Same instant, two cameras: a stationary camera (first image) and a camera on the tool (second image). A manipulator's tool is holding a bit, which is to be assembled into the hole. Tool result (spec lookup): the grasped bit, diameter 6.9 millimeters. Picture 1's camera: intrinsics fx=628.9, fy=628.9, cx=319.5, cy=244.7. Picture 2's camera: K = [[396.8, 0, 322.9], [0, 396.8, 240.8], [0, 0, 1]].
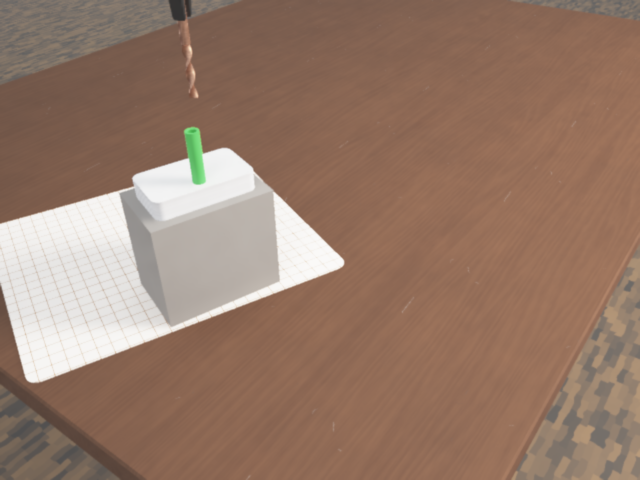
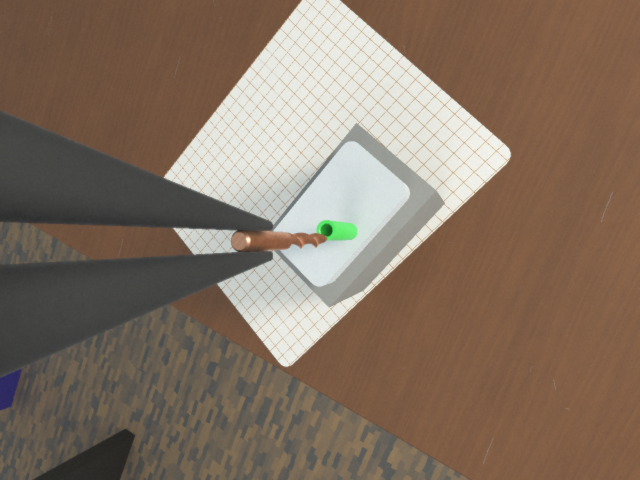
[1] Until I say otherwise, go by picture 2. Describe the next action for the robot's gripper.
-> Shift the bit 5 mm up in the image and 9 mm away from the camera. Then push it straight in.
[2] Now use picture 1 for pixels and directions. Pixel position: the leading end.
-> [193, 97]
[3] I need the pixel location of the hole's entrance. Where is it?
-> [191, 130]
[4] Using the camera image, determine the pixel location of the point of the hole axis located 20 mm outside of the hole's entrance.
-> [188, 106]
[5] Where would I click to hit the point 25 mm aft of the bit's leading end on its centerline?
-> [188, 64]
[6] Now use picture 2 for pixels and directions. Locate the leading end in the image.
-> [320, 240]
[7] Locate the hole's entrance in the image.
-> [326, 230]
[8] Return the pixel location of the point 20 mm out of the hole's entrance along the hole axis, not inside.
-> [312, 229]
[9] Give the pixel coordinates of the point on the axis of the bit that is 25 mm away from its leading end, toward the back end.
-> [299, 240]
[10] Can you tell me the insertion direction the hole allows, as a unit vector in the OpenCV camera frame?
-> [0.35, -0.01, 0.94]
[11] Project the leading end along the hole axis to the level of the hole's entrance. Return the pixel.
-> [340, 240]
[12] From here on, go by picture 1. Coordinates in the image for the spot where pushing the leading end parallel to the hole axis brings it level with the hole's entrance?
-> [199, 134]
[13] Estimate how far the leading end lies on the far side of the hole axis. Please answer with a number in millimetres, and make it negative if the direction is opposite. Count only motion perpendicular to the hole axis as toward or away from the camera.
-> -9
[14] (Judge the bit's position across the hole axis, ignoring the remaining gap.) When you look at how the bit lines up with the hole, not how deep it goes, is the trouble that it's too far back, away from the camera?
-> No
